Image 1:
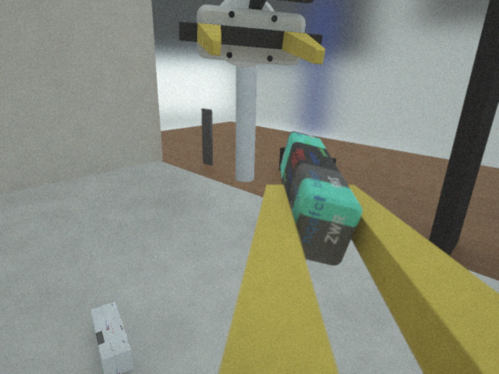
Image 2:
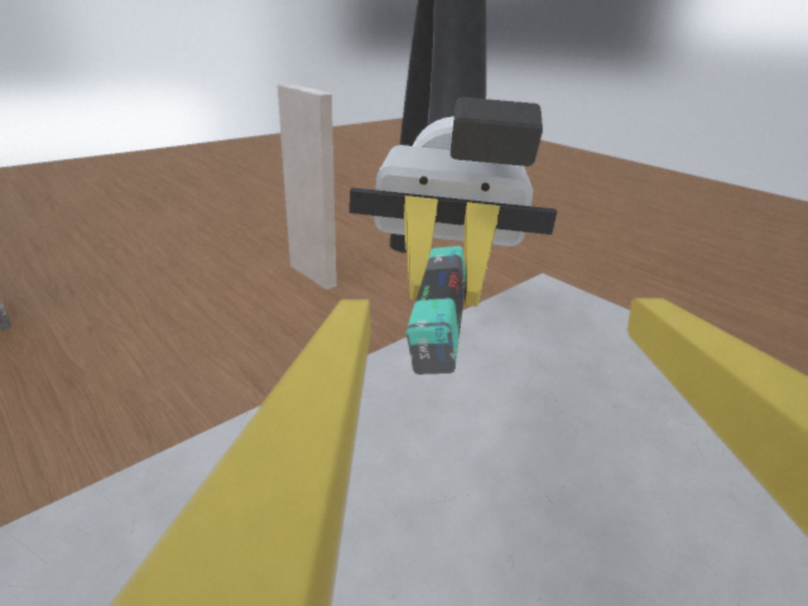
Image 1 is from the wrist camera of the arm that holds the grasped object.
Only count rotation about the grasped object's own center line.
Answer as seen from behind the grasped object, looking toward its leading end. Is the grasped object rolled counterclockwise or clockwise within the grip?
clockwise
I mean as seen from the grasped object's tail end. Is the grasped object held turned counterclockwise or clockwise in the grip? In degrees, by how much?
14° clockwise
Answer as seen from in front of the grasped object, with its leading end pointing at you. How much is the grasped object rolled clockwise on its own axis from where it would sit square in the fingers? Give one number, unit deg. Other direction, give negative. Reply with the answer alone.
-14
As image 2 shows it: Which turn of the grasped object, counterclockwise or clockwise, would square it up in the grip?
clockwise
